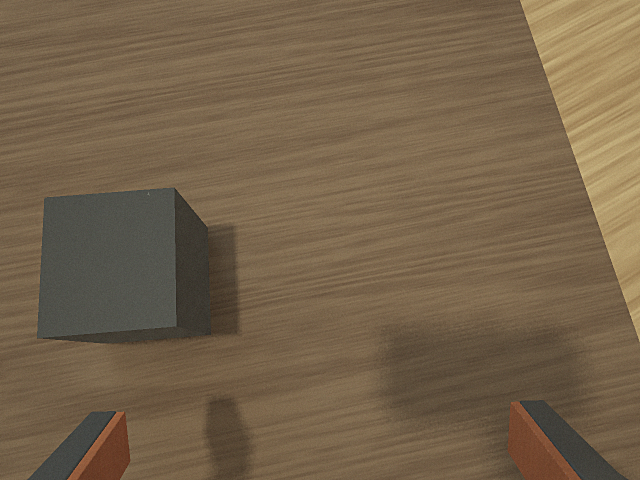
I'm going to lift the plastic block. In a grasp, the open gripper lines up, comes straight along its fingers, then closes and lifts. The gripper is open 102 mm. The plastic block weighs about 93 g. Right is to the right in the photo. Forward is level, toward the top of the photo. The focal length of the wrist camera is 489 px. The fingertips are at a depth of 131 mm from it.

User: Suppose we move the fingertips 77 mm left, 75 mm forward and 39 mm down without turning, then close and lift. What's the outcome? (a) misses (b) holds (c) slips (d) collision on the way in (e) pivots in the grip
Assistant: b
